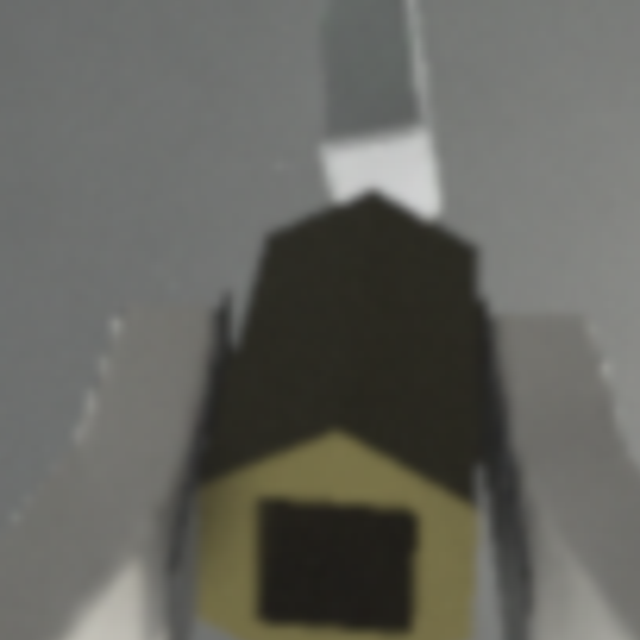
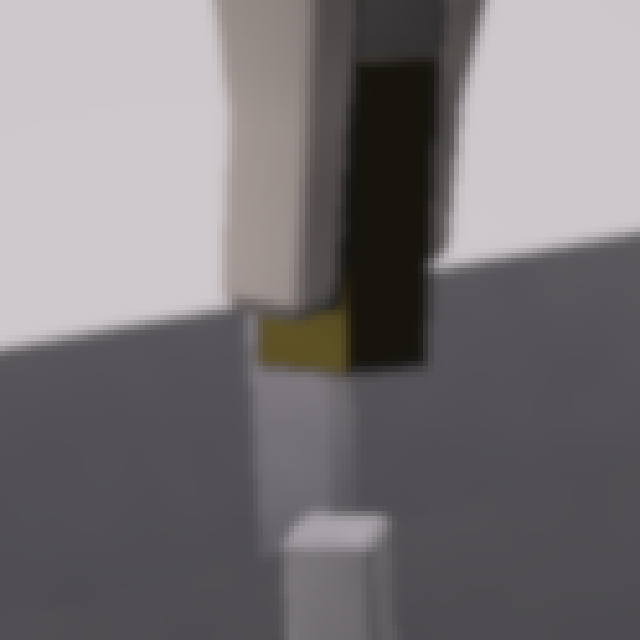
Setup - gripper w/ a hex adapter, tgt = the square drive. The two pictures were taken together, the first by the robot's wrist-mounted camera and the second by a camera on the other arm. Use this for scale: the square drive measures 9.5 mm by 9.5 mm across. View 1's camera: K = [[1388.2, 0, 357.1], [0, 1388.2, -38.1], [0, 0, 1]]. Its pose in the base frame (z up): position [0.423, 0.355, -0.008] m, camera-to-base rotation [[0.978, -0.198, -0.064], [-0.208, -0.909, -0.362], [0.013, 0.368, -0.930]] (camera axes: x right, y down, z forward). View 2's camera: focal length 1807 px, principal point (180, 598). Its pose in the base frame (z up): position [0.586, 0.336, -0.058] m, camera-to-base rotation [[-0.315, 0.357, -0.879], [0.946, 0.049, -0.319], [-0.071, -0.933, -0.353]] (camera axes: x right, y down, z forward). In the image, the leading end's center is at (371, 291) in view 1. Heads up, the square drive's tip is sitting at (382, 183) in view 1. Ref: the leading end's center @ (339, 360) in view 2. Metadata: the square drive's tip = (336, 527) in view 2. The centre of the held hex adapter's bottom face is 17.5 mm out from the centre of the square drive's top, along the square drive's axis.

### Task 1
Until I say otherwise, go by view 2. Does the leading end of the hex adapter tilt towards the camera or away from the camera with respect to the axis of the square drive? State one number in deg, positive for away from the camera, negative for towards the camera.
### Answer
-4
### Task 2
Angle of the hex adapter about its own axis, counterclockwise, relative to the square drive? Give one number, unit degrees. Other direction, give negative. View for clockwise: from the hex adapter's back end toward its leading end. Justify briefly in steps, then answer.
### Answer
Across its leading end, its midline runs from (260, 352) to (422, 368)
Matched to the square drive, that would run from (252, 355) to (428, 365)
So it's rolled about 13° clockwise
So: -13
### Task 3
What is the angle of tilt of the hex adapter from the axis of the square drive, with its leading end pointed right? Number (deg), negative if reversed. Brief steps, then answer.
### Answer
Leading end at (339, 360)
10 mm back along its center line: (342, 260)
If it were straight, that would be at (335, 261)
The difference has a component of 6.9 px right
At about 10.1 px/mm, that's 6.9 / 10.1 = 0.7 mm
Its back end leans asin(0.7 / 10) = 4° that way, so its leading end points left
So: -4
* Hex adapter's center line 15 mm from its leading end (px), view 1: (355, 413)
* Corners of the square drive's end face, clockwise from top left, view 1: (329, 153), (416, 136), (433, 212), (348, 228)
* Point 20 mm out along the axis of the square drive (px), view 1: (389, 315)
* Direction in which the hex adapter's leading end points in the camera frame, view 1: [0.08, -0.34, 0.94]
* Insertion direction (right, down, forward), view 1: [-0.01, -0.37, 0.93]
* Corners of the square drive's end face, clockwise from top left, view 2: (309, 514), (382, 516), (365, 541), (289, 538)
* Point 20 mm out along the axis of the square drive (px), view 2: (328, 338)
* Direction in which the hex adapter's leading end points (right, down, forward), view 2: [0.00, 0.96, 0.29]
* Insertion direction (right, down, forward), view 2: [0.07, 0.93, 0.35]
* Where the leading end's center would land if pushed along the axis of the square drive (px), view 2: (346, 523)
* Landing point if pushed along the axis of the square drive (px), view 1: (367, 179)
